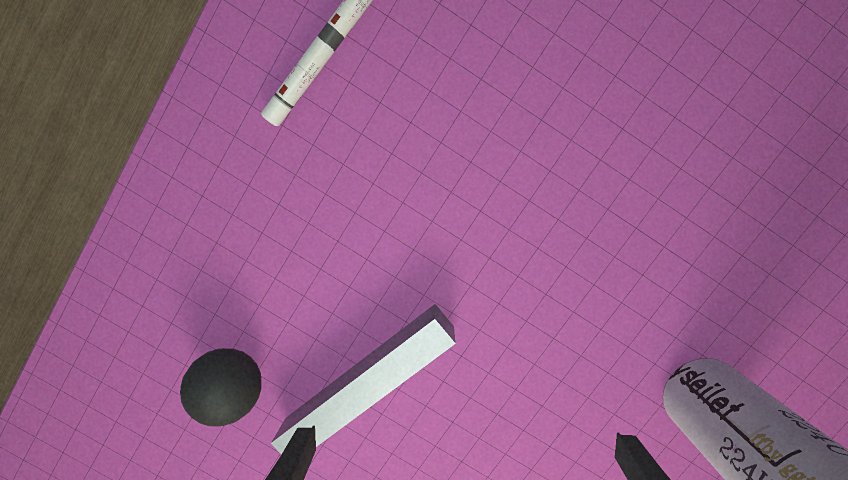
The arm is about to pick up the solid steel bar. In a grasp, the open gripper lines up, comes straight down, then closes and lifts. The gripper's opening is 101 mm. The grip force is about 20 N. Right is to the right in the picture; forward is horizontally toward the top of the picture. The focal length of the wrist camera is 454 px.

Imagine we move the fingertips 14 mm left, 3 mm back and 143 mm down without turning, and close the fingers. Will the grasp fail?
Yes.
